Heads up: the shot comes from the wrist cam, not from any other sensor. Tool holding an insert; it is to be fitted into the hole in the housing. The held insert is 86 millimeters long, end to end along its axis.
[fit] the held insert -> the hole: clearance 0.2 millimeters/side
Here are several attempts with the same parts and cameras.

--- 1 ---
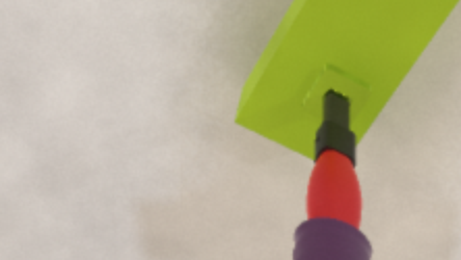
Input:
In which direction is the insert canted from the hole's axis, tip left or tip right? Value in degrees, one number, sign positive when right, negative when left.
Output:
0.1

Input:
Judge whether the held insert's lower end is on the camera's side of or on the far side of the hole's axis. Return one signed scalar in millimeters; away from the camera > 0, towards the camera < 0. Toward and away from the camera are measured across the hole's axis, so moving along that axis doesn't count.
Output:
0.0

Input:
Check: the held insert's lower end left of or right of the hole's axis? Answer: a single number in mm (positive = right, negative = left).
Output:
-0.1

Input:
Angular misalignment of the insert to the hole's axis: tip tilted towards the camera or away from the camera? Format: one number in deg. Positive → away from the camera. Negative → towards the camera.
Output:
0.2
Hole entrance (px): (336, 100)

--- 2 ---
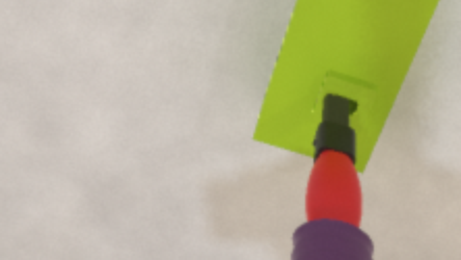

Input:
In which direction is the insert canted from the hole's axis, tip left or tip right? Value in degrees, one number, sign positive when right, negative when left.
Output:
-3.0

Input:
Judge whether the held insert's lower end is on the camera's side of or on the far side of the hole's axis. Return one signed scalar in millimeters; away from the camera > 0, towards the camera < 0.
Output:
-1.8

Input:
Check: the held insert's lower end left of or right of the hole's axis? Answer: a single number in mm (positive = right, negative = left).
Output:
-2.1

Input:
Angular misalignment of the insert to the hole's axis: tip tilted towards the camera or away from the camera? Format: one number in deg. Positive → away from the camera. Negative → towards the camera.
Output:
2.4
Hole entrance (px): (343, 105)

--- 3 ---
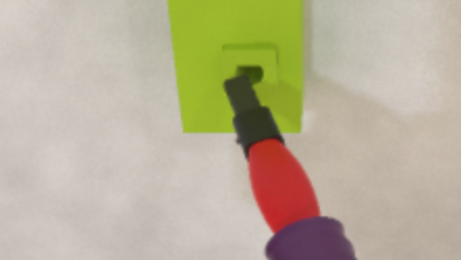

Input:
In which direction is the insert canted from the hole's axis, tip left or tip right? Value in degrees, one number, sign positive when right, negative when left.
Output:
-18.3

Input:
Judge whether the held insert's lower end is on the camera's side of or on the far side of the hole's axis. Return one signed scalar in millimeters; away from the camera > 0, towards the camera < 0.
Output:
1.1

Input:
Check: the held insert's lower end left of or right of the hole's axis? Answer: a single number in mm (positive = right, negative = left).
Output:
-2.9
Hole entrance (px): (249, 73)

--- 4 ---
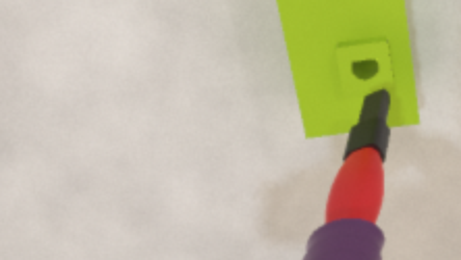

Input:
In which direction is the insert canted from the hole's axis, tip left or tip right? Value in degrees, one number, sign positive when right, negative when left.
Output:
8.0

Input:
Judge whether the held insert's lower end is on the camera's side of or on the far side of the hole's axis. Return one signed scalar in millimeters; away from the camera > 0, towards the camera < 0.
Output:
3.9

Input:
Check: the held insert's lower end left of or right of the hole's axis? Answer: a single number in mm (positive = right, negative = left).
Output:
2.8

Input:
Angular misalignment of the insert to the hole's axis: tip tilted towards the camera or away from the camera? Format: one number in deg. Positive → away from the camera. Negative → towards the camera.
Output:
-0.7
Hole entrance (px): (365, 67)

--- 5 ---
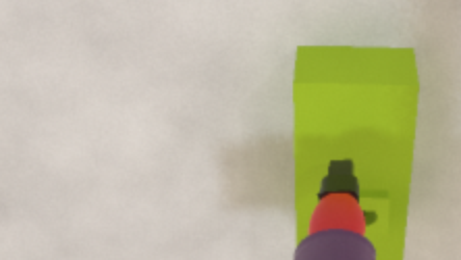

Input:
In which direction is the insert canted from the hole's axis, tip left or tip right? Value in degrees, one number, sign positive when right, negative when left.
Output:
0.6

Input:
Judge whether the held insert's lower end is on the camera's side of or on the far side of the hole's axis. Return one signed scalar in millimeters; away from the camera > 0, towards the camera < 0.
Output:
-19.1

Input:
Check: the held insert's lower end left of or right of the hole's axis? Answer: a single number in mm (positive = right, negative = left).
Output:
-6.2

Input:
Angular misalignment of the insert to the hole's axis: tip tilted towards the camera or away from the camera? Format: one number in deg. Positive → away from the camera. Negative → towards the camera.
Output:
18.4
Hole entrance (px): (364, 217)

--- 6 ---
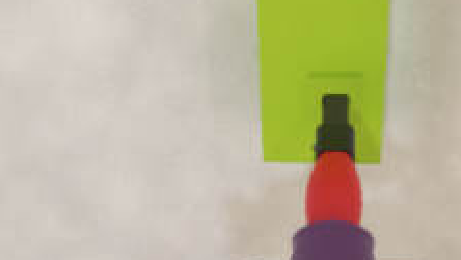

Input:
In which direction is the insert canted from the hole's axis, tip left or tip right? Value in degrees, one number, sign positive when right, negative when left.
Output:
0.0

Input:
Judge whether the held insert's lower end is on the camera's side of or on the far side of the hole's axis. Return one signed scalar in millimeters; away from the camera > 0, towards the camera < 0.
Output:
0.0

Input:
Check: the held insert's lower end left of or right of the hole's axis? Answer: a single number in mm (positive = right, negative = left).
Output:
0.0

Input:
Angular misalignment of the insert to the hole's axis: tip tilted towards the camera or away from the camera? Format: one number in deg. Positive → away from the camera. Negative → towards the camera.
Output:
0.0
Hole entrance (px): (335, 101)

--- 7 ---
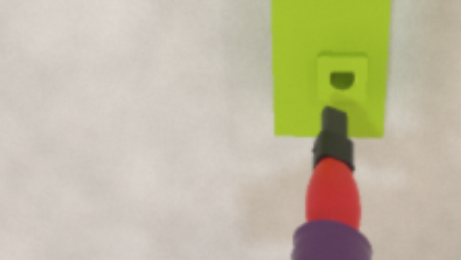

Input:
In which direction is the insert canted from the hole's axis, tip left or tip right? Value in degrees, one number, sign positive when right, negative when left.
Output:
-0.3

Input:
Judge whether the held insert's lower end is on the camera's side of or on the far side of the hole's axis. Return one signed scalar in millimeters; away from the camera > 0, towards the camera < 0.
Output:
0.7

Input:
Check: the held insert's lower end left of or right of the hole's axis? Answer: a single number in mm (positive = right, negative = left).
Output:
-2.1

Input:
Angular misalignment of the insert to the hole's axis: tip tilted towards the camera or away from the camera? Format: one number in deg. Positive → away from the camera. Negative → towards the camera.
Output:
3.0
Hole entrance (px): (342, 79)
